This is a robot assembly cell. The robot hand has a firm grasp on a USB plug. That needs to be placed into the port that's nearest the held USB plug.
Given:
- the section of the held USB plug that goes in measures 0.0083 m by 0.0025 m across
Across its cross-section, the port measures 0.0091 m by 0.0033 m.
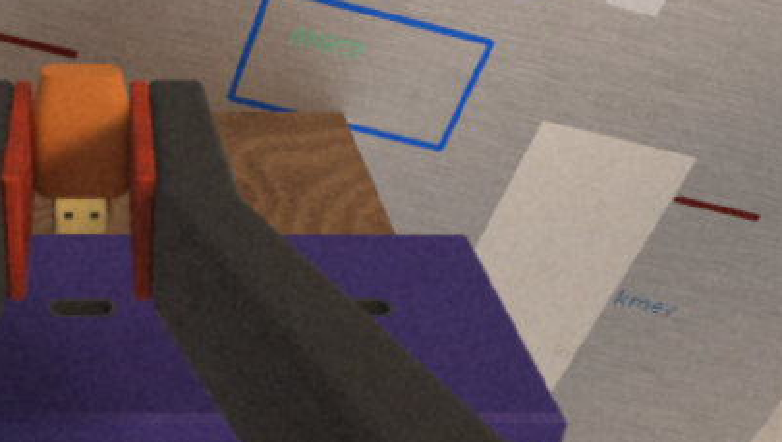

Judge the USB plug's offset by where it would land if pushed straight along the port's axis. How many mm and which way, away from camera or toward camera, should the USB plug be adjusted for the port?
1.7 mm away from the camera.
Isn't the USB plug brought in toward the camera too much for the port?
Yes
